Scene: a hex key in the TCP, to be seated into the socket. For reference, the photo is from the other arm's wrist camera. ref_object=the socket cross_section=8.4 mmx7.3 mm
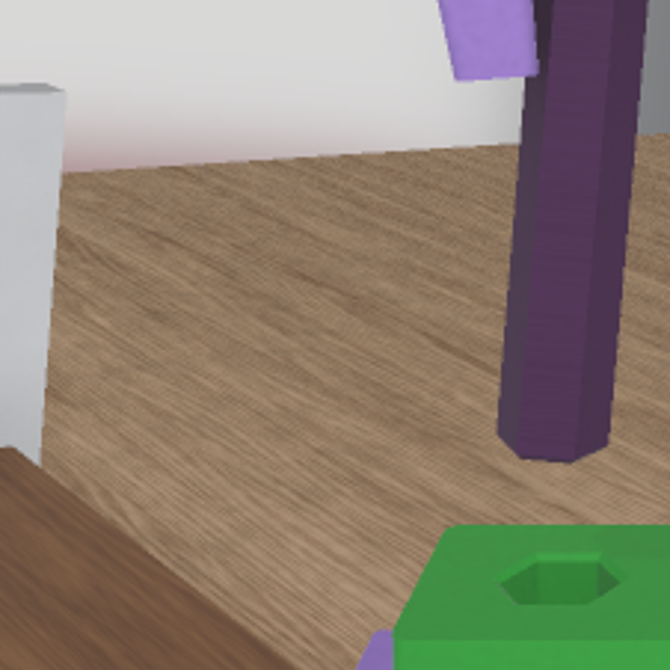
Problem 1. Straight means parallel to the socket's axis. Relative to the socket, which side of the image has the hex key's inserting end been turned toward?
Left

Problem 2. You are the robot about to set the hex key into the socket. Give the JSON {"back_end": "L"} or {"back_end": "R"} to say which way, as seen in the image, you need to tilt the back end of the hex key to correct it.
{"back_end": "L"}

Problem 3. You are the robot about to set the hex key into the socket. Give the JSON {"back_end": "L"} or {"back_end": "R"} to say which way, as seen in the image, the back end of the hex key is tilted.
{"back_end": "R"}
